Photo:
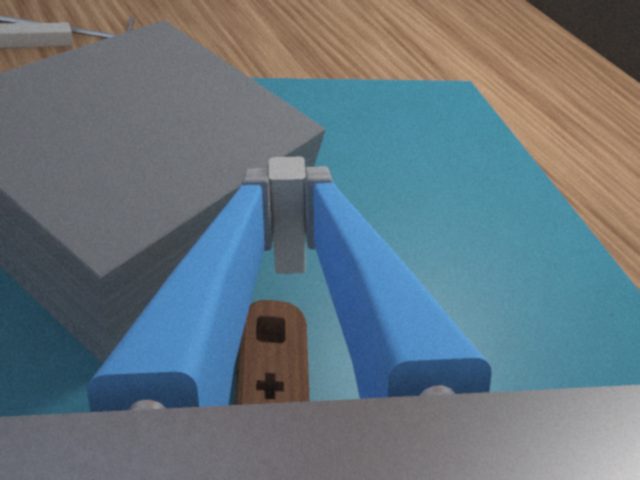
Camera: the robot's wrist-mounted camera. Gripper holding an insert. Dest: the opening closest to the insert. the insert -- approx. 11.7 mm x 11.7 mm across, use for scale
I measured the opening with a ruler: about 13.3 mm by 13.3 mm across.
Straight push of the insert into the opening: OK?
Not yet. Swing the insert's back end 13° right, pivoting on its leading end. Move the insert 1.1 mm right and 3.1 mm toward the camera. Then slide it straight in.
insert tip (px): (290, 262)
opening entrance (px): (270, 329)
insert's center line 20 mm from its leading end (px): (288, 226)
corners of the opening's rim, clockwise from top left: (256, 315), (285, 317), (285, 343), (255, 341)
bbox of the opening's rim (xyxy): [255, 315, 285, 343]
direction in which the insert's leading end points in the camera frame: [-0.02, 0.69, 0.72]
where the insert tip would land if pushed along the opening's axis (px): (270, 322)
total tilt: 13°
